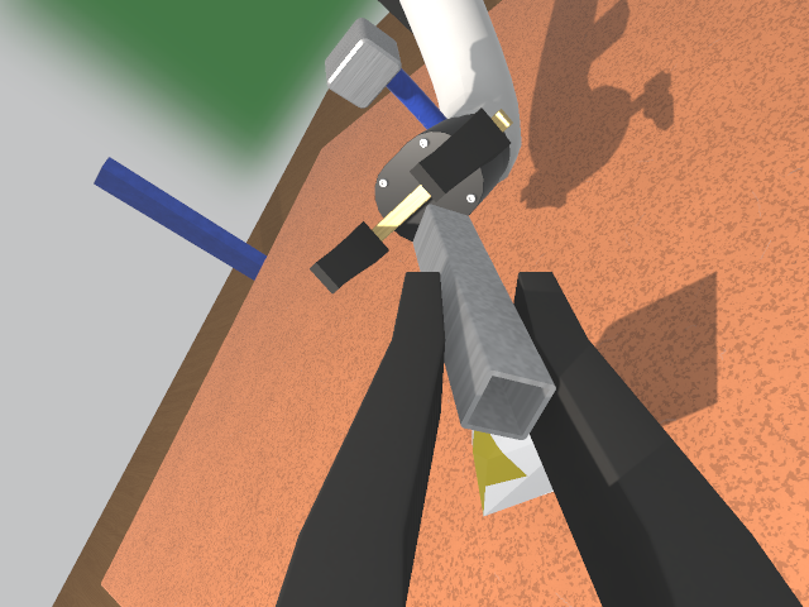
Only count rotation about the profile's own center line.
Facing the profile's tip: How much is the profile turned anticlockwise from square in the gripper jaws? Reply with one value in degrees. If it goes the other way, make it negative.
20
